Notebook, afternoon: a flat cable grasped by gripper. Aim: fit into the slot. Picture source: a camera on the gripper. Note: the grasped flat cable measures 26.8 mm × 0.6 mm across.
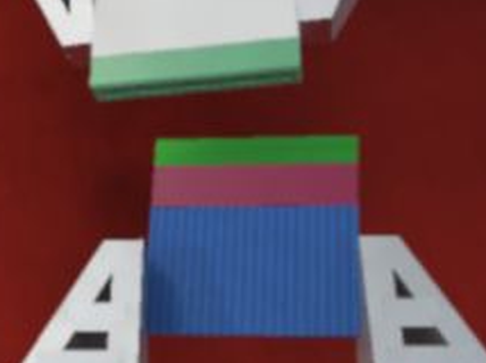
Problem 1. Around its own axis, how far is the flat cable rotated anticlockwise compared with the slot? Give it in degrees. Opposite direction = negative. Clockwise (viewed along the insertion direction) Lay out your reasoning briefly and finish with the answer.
Across its leading end, its midline runs from (160, 140) to (353, 136)
Matched to the slot, that would run from (161, 142) to (353, 135)
So it's rolled about 1° clockwise
Answer: -1
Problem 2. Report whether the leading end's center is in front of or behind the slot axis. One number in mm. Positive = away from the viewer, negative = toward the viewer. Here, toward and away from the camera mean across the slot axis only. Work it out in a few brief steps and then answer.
Leading end at (255, 138), slot at (195, 85)
Gap along the axis ≈ 11.7 mm
Pushed straight in, it lands at (252, 65)
Its miss has a component of 19.2 px toward the viewer
Scale that way ≈ 3.96 px/mm
Offset = 19.2 / 3.96 = 4.8 mm
Answer: -4.8
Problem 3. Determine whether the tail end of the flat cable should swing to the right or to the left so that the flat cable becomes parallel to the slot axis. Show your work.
Leading end at (255, 138)
20 mm back along its center line: (250, 279)
If it were straight, that would be at (260, 279)
The difference has a component of 9.2 px to the left
At about 8.01 px/mm, that's 9.2 / 8.01 = 1.1 mm
Its tail end leans asin(1.1 / 20) = 3° that way, so its leading end points to the right
Answer: right
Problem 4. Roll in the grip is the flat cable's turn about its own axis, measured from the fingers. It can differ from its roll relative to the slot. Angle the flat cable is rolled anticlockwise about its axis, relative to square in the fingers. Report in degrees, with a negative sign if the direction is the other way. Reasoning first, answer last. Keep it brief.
Across its leading end, its midline runs from (160, 140) to (353, 136)
Square in the fingers, that would run from (159, 135) to (352, 141)
So it's rolled about 6° anticlockwise
Answer: 6
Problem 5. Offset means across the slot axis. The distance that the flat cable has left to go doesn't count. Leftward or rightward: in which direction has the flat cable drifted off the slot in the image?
Rightward
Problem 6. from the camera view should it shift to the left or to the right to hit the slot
to the left
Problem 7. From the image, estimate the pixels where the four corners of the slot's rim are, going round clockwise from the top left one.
(103, 92), (289, 74), (289, 78), (105, 96)
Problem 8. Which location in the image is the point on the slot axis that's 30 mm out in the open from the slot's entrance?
(196, 280)
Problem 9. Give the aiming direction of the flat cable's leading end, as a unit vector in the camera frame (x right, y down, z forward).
[0.05, -0.93, 0.38]
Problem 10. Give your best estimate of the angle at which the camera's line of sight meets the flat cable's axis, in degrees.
61
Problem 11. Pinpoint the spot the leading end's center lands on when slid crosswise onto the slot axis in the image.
(195, 157)
